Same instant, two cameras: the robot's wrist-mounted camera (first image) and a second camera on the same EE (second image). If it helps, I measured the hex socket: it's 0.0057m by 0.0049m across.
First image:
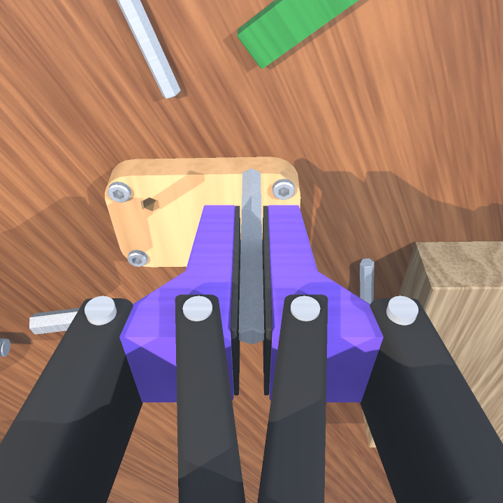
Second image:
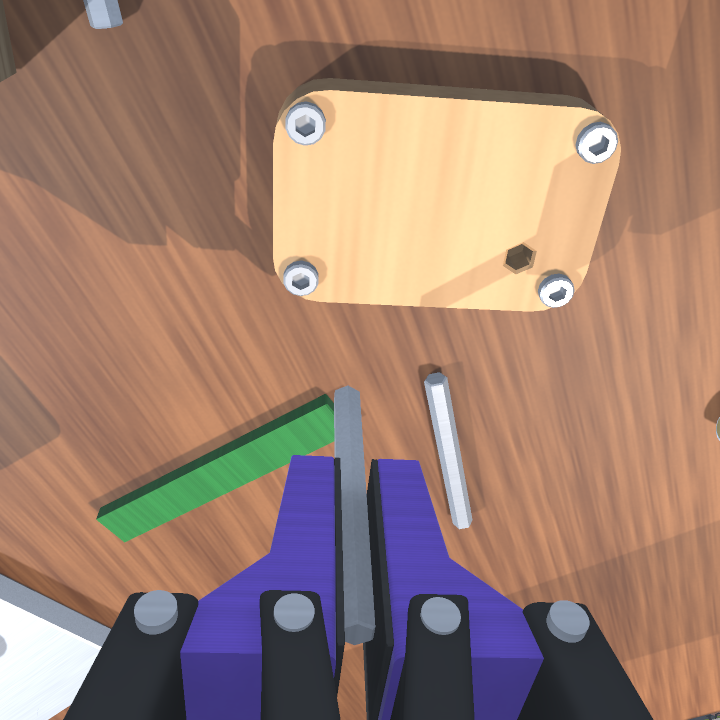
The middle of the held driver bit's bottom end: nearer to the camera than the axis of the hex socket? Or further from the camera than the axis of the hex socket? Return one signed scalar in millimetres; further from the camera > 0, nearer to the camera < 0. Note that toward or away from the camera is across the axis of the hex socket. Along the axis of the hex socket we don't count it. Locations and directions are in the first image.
-28.9
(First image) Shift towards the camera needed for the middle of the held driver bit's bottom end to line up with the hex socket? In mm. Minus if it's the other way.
-28.9
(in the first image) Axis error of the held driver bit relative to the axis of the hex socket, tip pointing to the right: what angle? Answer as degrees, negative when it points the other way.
0
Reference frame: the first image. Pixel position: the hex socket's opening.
(150, 205)
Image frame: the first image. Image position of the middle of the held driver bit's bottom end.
(251, 176)
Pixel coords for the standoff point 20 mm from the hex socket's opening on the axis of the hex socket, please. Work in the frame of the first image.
(140, 249)
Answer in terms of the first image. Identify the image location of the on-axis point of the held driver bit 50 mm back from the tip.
(251, 336)
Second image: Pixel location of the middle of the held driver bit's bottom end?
(346, 395)
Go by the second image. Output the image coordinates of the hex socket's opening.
(519, 258)
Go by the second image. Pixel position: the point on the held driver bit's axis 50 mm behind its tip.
(356, 633)
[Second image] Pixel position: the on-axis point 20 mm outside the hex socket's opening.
(547, 311)
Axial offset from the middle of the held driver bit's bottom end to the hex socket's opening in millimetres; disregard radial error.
16.2 mm
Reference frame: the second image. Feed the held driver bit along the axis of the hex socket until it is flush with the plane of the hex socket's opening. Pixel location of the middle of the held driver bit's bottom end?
(344, 348)
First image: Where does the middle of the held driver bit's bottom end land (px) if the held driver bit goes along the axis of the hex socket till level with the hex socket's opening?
(251, 142)
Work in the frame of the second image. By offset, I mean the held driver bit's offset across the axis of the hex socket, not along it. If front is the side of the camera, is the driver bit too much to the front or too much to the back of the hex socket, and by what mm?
Too much to the back, 10.3 mm.
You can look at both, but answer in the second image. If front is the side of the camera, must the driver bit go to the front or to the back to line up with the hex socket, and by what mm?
To the front, 10.3 mm.
